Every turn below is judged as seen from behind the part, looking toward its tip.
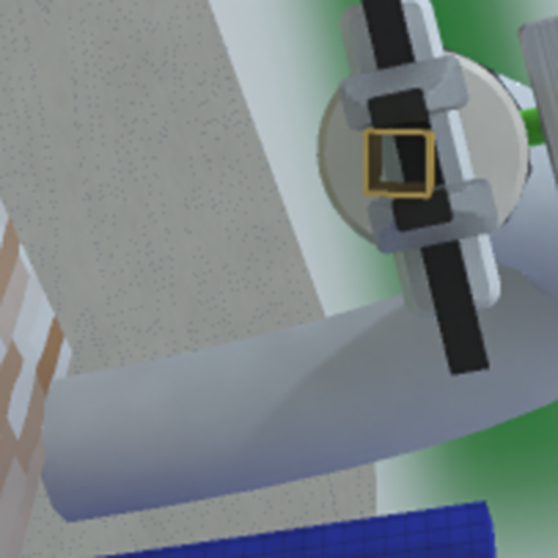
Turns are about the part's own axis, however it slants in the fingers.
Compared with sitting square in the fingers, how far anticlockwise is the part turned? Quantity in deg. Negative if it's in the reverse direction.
+14
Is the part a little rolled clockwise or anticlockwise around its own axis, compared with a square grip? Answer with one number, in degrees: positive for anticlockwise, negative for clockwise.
+14
